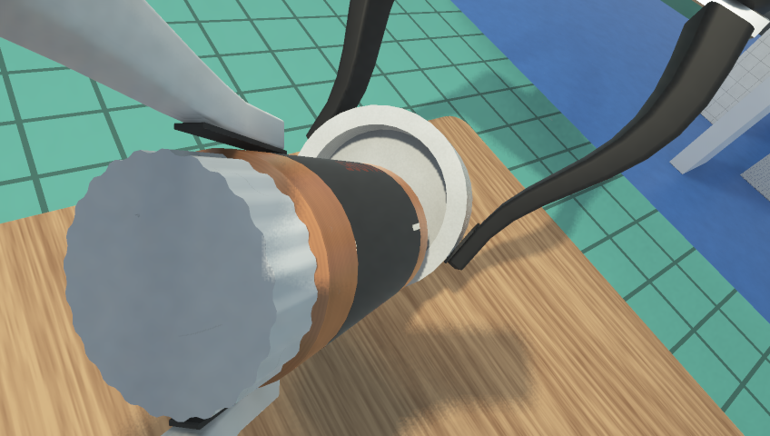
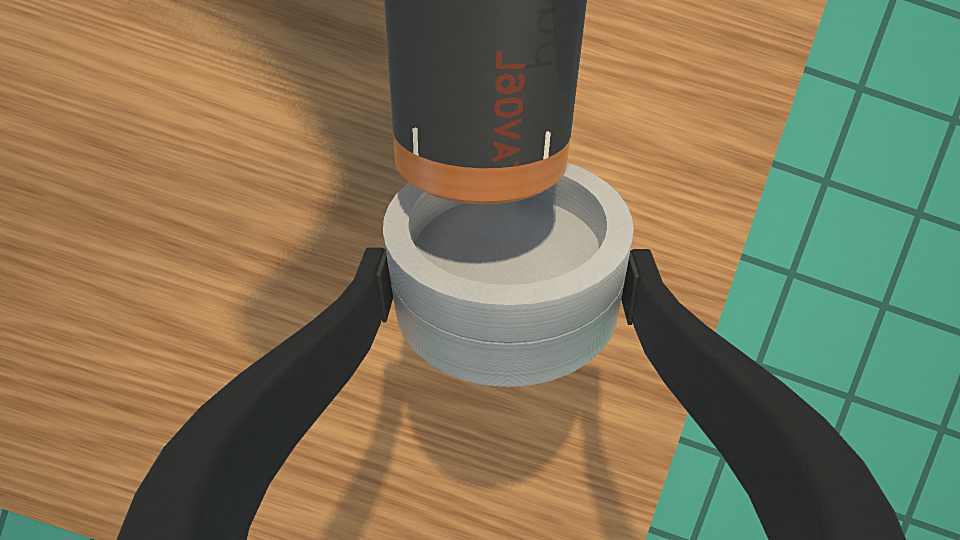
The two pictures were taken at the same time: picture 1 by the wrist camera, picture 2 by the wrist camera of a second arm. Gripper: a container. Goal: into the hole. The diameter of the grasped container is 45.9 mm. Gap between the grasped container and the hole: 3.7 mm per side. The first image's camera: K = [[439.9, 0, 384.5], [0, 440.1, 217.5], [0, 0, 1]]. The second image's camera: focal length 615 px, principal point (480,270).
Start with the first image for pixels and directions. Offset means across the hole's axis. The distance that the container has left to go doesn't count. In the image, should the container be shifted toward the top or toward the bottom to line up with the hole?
Toward the top
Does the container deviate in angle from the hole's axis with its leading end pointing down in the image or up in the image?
up
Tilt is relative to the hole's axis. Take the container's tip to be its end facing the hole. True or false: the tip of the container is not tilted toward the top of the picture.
False
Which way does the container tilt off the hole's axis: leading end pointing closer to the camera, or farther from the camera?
closer
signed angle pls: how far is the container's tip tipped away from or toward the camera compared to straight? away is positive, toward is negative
-5.3°
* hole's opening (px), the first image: (372,198)
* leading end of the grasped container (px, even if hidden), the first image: (362,232)
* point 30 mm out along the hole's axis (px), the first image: (343,197)
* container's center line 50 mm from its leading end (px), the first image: (278,255)
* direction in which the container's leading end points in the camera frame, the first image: [0.34, -0.07, 0.94]
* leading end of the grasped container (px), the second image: (481,165)
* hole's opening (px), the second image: (507,217)
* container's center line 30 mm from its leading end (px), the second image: (484,52)
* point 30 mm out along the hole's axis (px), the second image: (508,116)
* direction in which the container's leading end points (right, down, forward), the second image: [-0.02, 0.81, 0.59]
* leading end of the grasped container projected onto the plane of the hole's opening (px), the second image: (481,198)
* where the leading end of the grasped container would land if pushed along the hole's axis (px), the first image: (372,230)
